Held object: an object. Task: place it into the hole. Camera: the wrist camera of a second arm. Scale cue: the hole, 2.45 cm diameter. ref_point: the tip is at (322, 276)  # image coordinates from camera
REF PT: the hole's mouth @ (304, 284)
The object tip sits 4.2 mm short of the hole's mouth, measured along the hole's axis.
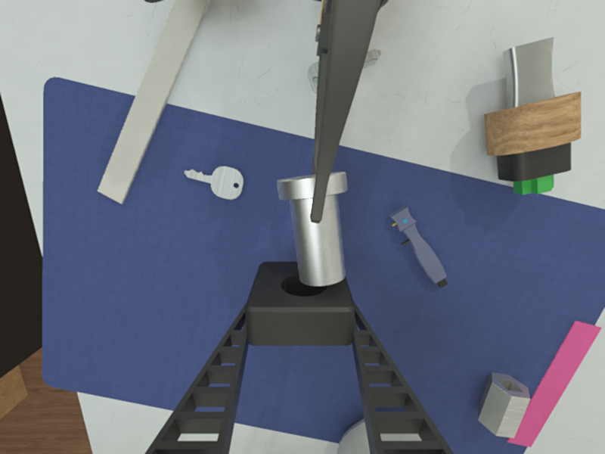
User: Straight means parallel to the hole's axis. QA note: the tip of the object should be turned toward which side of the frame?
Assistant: Left

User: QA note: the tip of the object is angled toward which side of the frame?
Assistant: Right

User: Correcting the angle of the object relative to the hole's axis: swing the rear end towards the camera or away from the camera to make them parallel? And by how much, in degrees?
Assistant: 5° towards

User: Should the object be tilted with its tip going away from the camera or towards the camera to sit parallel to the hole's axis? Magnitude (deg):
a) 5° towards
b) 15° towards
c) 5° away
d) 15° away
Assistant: c

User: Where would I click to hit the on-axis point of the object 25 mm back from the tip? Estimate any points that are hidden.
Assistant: (317, 230)

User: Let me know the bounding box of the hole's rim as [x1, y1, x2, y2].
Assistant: [280, 274, 327, 296]

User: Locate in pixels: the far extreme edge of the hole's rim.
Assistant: (304, 274)

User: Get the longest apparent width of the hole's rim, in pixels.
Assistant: 46

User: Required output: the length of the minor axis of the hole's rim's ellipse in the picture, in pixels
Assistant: 22

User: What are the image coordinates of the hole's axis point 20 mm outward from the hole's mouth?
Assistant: (304, 249)

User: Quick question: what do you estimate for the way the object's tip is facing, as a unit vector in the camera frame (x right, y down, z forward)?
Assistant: [0.12, 0.97, 0.20]

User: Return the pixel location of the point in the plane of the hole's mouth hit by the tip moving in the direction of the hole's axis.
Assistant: (322, 283)

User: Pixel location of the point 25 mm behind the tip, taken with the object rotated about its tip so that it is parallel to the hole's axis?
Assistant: (323, 231)

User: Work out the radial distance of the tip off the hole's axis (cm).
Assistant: 1.0
